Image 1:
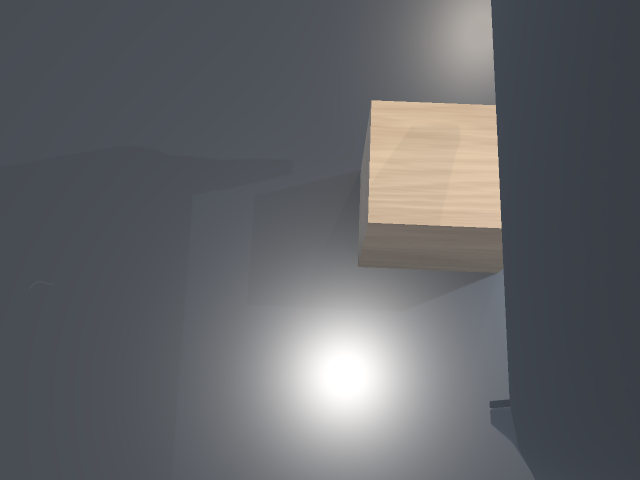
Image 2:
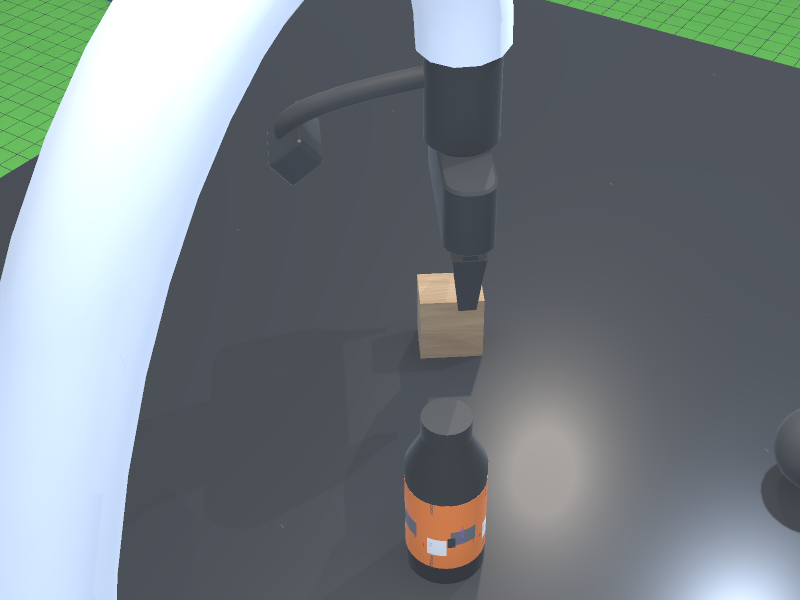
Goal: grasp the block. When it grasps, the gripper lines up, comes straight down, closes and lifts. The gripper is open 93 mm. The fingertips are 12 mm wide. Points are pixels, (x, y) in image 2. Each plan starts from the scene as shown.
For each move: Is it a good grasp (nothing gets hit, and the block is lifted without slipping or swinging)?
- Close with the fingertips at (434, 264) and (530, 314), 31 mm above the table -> No
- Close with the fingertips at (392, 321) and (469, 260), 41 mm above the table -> No
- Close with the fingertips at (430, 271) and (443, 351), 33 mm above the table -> Yes
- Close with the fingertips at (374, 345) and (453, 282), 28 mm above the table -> No
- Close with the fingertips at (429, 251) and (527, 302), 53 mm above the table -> No
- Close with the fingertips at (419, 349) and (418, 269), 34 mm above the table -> Yes
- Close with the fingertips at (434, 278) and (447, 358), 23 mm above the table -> Yes
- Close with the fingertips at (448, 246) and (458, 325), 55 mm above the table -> No
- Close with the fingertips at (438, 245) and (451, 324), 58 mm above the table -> No
